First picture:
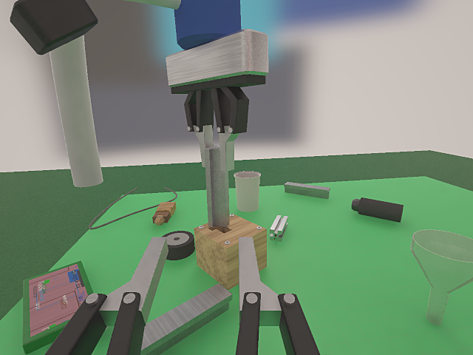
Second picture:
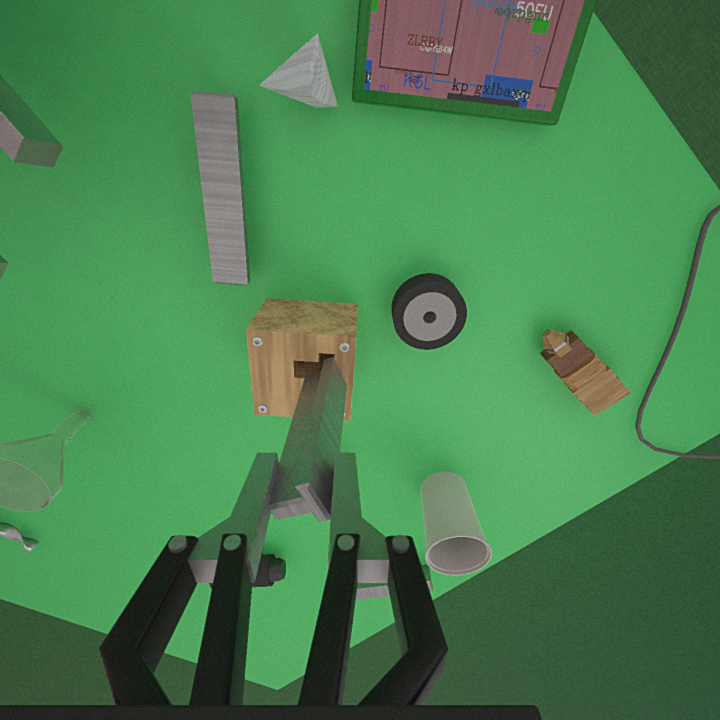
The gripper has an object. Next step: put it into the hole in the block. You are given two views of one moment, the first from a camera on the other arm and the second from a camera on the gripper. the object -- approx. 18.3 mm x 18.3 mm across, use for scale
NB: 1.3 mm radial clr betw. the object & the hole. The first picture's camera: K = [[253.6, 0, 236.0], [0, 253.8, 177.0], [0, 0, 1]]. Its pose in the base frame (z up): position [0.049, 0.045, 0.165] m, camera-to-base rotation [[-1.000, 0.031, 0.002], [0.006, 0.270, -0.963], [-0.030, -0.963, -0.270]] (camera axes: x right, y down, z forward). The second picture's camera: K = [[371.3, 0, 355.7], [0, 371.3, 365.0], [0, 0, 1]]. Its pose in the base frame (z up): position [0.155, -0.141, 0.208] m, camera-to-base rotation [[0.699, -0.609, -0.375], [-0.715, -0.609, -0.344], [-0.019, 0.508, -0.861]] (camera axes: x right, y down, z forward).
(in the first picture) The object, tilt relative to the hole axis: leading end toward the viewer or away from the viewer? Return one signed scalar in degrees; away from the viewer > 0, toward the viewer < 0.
1
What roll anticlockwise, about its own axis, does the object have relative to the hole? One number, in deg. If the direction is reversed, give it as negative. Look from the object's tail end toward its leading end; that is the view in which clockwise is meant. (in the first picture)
25
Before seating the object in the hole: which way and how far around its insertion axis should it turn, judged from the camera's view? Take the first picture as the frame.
clockwise 25°
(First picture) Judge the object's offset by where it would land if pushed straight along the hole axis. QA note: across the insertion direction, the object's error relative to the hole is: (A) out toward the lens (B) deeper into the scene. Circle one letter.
B
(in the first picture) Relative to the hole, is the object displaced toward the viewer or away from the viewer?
Away from the viewer
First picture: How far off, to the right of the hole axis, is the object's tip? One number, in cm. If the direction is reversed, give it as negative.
-0.16
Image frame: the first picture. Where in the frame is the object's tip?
[220, 225]
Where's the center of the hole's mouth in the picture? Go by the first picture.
[221, 228]
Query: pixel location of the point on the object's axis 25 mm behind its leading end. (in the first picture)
[219, 203]
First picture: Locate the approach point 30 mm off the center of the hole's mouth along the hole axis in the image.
[220, 200]
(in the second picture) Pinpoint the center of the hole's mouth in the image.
[313, 370]
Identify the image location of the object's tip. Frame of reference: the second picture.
[324, 375]
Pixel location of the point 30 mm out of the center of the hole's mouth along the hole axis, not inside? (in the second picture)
[305, 405]
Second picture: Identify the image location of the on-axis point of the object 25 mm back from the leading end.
[318, 404]
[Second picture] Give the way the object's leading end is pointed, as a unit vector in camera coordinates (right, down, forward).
[0.04, -0.51, 0.86]
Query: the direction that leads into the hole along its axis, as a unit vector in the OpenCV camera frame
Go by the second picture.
[0.02, -0.51, 0.86]
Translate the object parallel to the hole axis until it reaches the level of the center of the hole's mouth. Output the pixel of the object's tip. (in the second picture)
[324, 374]
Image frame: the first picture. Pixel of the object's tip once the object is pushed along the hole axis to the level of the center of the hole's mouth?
[220, 225]
